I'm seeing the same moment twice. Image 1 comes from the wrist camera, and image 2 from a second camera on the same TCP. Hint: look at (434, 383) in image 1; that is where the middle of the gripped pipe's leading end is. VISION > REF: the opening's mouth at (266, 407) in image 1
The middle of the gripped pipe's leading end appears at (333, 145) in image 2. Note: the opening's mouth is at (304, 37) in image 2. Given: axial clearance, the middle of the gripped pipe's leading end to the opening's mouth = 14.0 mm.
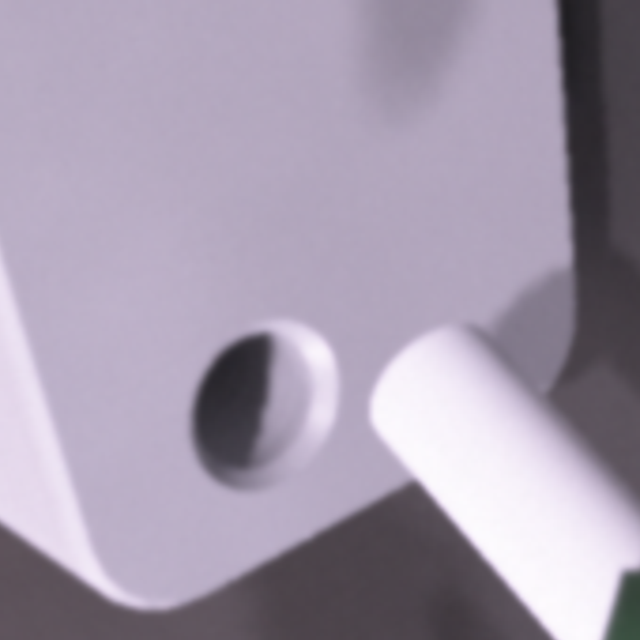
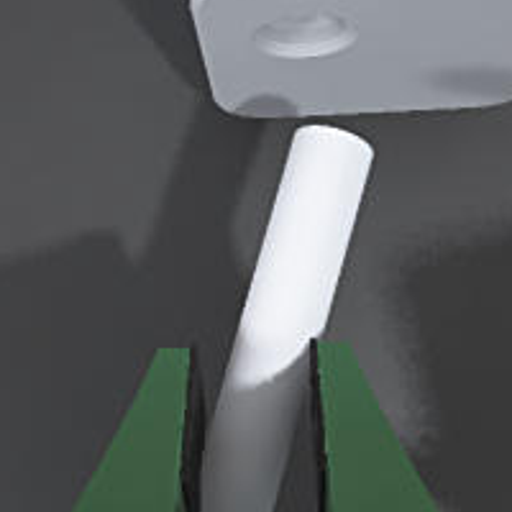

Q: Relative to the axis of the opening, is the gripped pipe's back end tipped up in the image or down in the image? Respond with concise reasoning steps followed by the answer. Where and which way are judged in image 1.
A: Tip at (434, 383)
20 mm back along its center line: (571, 537)
If it were straight, that would be at (598, 467)
The difference has a component of 73.8 px down in the image
At about 12.15 px/mm, that's 73.8 / 12.15 = 6.1 mm
Its back end leans asin(6.1 / 20) = 18° that way, so its tip points up in the image
=> down

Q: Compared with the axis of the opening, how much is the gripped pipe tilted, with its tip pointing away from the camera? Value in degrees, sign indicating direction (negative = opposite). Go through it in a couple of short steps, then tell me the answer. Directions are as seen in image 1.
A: If it were straight, the gripped pipe would be seen about 47° from end-on
It's seen about 56° from end-on
Its back end leans 56 - 47 = 9° farther from the camera, so its tip points closer to the camera
=> -9

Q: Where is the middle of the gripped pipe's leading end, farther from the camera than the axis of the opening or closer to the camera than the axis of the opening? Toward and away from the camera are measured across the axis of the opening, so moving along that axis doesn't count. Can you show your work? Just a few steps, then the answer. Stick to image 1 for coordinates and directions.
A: Image 1: tip at (434, 383), opening at (266, 407)
Image 2: tip at (333, 145), opening at (304, 37)
Let g be the gap along the axis, d the offset away from image 1's camera, and s the offset downward in image 1
s ≈ -9.0 mm
In image 1 it looks 11.3 mm out along the axis: 0.68 g + 0.74 d + 0.03 s = 11.3
In image 2 it looks 16.1 mm out along the axis: 0.93 g + 0.24 d - 0.27 s = 16.1
Solving: g = 14.0 mm, d = 2.8 mm
=> farther
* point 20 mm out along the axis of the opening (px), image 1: (413, 490)
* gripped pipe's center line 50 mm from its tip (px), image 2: (247, 447)
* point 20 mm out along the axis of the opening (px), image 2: (309, 172)
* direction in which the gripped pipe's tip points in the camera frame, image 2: [0.27, -0.96, 0.09]
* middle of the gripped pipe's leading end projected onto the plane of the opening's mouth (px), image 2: (330, 56)
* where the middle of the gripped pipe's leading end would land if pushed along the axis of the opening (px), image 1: (331, 330)

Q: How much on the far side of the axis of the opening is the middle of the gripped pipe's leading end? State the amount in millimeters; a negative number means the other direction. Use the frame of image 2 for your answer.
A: 8.6

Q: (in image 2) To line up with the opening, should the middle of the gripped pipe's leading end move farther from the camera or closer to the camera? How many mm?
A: closer, 8.6 mm

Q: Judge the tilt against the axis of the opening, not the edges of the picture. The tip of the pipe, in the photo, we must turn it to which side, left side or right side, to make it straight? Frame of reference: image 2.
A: left

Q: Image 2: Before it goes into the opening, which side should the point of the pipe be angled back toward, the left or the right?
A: It should be angled back toward the left.
